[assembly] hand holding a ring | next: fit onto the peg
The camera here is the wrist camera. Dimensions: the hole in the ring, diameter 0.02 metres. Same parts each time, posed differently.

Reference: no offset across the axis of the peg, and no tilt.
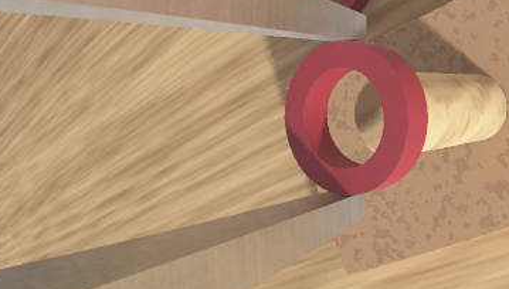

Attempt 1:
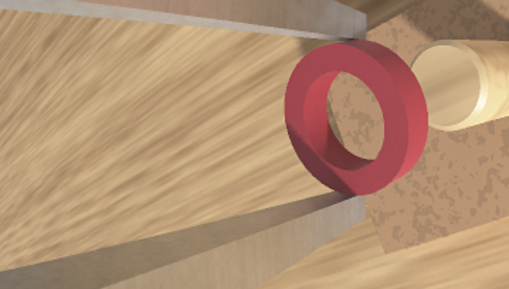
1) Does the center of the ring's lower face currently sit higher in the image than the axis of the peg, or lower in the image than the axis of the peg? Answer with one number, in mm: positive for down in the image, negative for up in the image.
3.1
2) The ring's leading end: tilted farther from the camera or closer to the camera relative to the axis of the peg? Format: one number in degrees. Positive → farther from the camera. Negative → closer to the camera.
-0.9
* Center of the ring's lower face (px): (364, 113)
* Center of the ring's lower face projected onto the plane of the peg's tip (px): (382, 109)

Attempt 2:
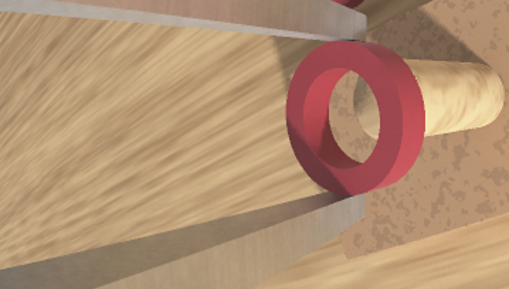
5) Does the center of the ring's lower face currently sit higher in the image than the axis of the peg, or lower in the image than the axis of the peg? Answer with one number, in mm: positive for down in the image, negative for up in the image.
3.0
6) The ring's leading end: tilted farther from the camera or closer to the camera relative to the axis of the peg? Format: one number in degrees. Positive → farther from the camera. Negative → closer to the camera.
-2.7
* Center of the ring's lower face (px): (364, 115)
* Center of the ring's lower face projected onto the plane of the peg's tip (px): (392, 113)

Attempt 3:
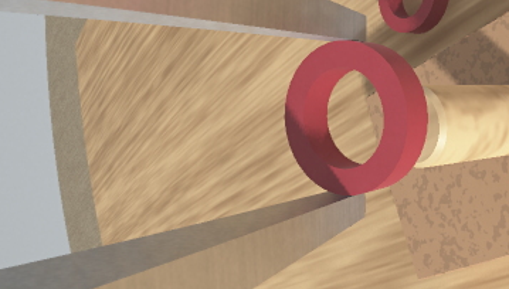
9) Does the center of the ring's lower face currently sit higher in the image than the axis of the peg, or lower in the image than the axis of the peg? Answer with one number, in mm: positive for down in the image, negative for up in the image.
-2.8
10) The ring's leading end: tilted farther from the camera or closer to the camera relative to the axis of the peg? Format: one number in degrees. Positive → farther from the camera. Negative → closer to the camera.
14.8
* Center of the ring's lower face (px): (364, 116)
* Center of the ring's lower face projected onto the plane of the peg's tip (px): (415, 113)

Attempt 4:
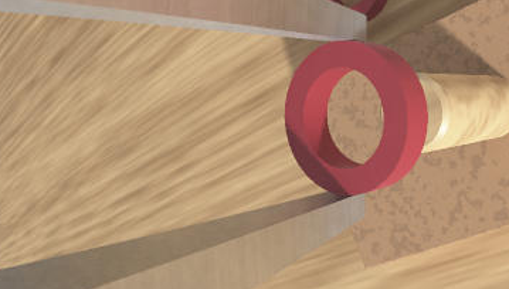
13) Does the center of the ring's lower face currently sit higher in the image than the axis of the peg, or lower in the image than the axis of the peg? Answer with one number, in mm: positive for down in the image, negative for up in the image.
-0.2
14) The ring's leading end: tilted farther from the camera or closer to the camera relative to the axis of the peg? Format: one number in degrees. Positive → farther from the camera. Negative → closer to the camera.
0.0
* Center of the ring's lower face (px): (364, 116)
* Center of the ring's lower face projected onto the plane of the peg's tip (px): (410, 112)

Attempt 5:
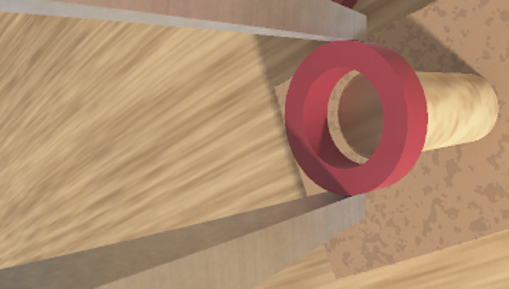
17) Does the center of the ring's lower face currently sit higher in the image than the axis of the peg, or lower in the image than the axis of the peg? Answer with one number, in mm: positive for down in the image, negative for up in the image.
0.2
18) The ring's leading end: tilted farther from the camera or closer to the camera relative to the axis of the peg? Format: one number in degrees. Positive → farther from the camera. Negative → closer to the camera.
0.0
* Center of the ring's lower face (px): (364, 116)
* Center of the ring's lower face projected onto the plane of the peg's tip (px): (369, 116)

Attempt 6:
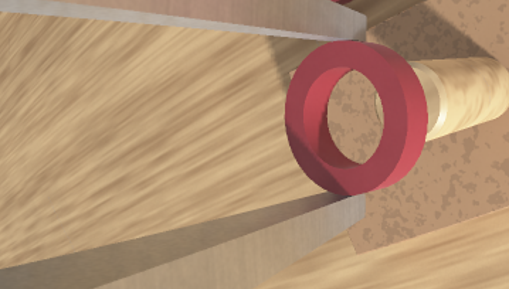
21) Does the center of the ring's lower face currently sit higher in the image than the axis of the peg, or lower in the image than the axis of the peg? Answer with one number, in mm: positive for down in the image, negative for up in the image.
0.9
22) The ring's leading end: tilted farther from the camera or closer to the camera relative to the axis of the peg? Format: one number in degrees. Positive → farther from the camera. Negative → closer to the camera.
-2.2
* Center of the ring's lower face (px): (364, 116)
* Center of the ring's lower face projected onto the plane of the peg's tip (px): (398, 109)

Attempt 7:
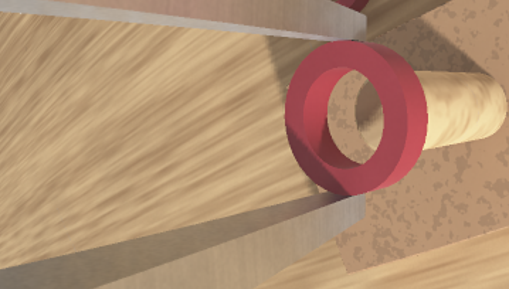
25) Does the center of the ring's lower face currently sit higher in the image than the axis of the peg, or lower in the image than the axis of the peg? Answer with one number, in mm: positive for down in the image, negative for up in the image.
0.4
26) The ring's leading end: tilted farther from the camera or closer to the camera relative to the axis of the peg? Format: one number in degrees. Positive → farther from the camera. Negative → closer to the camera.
-0.1
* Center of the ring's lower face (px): (364, 116)
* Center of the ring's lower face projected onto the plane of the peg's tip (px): (386, 114)
